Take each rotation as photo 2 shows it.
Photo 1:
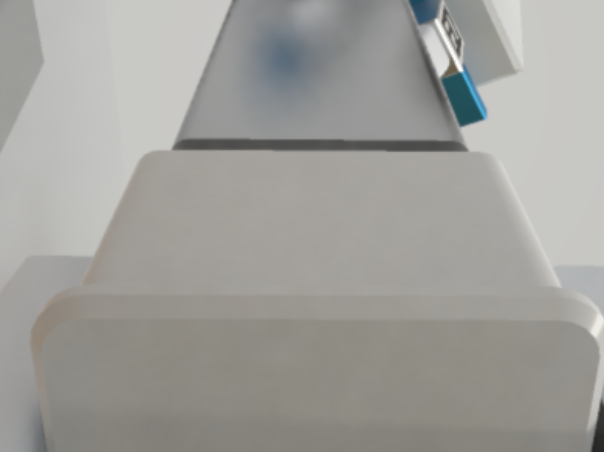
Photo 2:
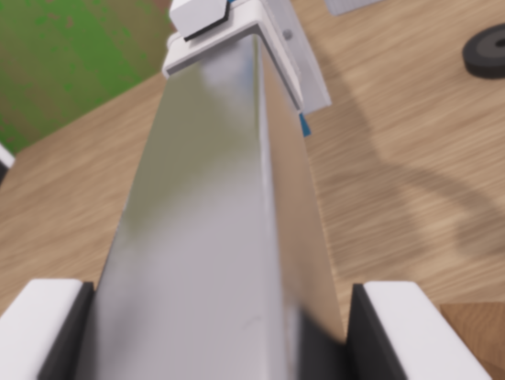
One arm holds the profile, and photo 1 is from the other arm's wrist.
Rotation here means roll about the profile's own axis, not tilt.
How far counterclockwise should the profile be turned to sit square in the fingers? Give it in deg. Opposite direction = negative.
-28.6

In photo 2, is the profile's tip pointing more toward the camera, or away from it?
away
